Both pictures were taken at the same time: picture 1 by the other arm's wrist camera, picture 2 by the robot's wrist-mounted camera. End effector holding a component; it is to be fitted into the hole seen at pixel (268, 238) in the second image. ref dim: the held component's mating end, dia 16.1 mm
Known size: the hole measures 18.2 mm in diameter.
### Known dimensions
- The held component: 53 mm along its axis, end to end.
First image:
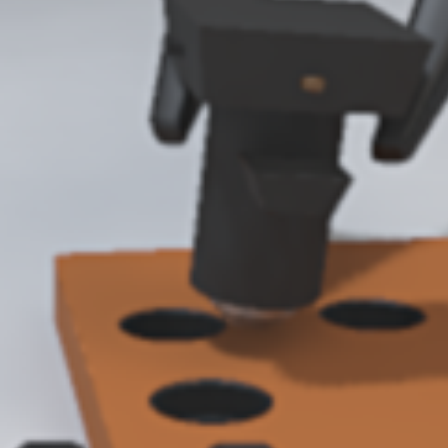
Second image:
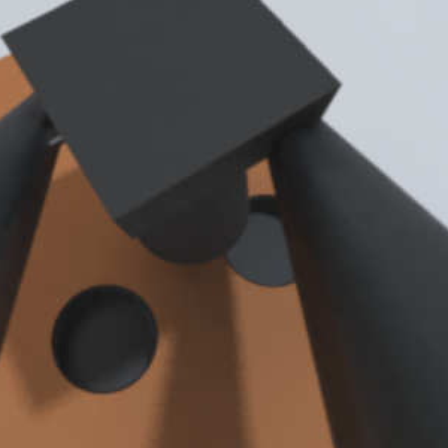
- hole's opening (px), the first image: [172, 324]
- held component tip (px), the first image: [250, 320]
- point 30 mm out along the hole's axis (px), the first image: [172, 159]
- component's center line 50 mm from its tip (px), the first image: [287, 32]
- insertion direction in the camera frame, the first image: [0.00, 0.95, 0.31]
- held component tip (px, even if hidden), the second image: [192, 222]
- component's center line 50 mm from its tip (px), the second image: [164, 71]
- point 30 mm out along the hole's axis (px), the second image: [286, 162]
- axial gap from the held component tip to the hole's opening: 3.4 mm
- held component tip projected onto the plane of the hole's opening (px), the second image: [191, 229]
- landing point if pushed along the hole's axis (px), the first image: [250, 338]
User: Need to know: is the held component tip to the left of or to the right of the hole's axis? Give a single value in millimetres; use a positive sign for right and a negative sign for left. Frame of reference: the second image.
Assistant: -15.4
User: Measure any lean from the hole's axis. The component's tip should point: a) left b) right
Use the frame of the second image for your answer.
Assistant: a
